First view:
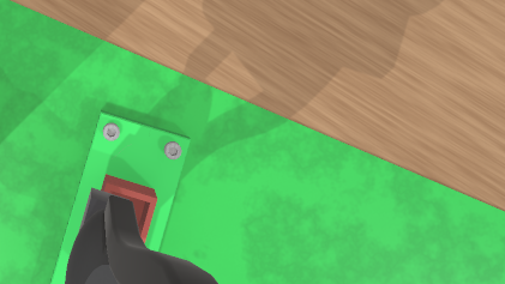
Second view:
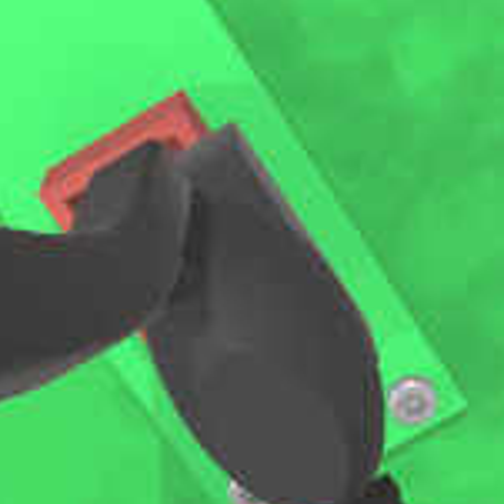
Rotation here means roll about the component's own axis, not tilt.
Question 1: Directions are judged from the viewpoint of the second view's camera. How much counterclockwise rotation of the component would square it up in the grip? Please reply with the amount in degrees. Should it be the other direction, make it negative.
0

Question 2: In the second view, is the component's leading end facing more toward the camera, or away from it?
away

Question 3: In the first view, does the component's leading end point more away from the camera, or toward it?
away
